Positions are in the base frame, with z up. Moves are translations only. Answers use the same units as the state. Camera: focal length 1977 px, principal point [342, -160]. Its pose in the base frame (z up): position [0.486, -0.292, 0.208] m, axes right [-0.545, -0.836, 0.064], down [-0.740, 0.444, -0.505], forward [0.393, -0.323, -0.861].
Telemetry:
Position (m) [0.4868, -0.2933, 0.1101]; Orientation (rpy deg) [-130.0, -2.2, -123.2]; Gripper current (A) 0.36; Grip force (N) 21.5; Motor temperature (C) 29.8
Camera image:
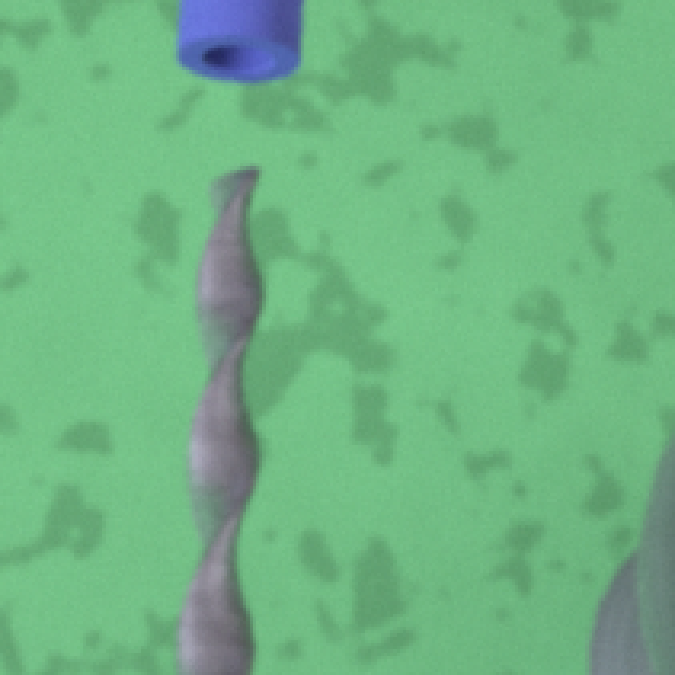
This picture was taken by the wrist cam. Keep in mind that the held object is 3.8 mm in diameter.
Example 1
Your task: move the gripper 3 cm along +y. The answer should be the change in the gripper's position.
[0.0000, 0.0300, 0.0000]
